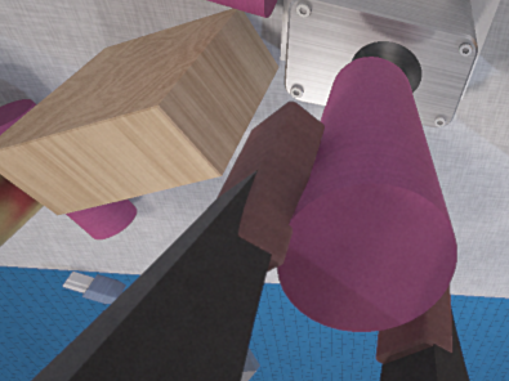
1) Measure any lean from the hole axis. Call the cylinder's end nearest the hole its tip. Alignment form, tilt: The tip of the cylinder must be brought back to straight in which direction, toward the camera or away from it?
The tip must be brought back 19.9° toward the camera.

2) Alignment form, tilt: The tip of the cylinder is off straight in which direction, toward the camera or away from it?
The tip is off straight by 19.9° away from the camera.

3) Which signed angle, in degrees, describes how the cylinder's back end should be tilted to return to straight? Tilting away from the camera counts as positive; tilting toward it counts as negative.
+19.9°

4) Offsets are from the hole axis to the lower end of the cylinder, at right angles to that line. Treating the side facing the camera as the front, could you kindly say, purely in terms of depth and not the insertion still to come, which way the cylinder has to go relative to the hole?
Toward the back

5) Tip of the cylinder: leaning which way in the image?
Left

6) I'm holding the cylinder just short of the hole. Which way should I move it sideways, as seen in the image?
Right.

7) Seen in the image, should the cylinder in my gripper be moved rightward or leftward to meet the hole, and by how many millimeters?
Rightward, 4 mm
